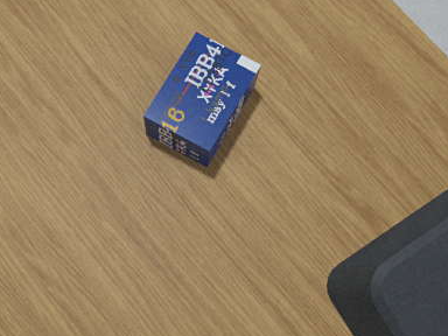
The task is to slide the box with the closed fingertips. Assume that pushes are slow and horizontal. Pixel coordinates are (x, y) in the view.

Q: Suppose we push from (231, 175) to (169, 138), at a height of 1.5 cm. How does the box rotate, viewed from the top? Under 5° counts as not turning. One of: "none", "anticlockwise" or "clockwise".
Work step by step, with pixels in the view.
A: In the view, it goes mostly left.
The center of mass is at (201, 100).
The push's line passes below the center of mass.
Pushing left, below the center of mass, turns it clockwise.
Answer: clockwise
